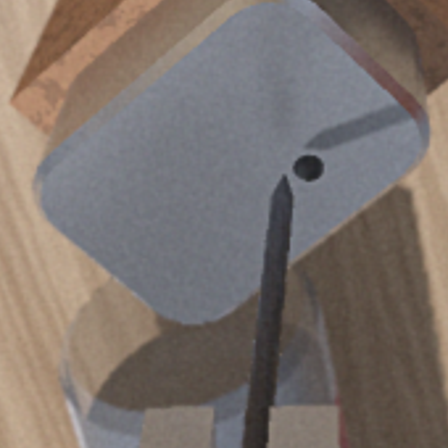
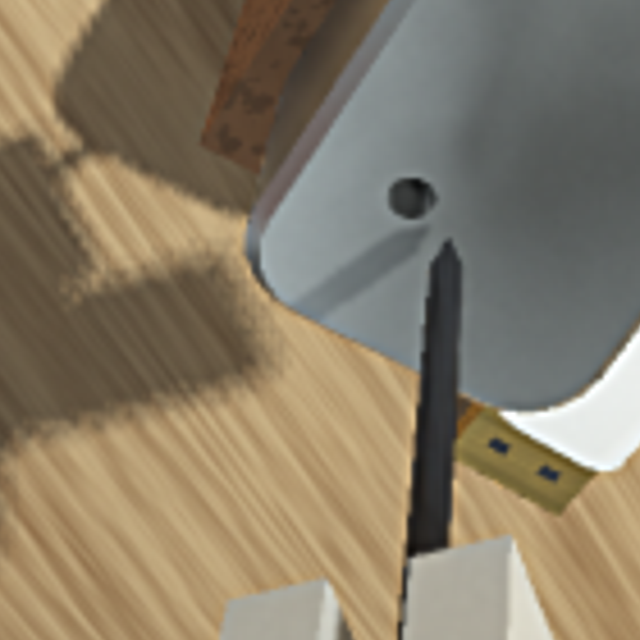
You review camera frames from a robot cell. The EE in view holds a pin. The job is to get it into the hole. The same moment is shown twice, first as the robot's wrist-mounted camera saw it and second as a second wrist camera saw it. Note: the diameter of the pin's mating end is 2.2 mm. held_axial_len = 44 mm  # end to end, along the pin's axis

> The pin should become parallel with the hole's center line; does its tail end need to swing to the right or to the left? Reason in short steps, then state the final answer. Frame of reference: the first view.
Tip at (284, 175)
20 mm back along its center line: (267, 339)
If it were straight, that would be at (274, 330)
The difference has a component of 7.0 px to the left
At about 12.71 px/mm, that's 7.0 / 12.71 = 0.6 mm
Its tail end leans asin(0.6 / 20) = 2° that way, so its tip points to the right
Final answer: right
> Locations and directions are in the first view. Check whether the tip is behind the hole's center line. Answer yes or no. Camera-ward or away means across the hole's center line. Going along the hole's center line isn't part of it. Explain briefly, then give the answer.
The first view: tip at (284, 175), hole at (308, 168)
The second view: tip at (448, 239), hole at (411, 198)
Let g be the gap along the axis, d the offset away from the first view's camera, and s the offset to the right in the first view
s ≈ -2.3 mm
In the first view it looks 0.7 mm out along the axis: 0.58 g + 0.81 d + 0.01 s = 0.7
In the second view it looks 2.2 mm out along the axis: 0.59 g - 0.76 d + 0.28 s = 2.2
Solving: g = 3.1 mm, d = -1.3 mm
Final answer: no
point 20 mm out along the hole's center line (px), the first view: (304, 316)
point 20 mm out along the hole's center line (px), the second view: (382, 430)
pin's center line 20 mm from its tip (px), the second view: (432, 470)
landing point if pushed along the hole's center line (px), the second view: (451, 208)
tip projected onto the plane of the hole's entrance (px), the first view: (285, 155)
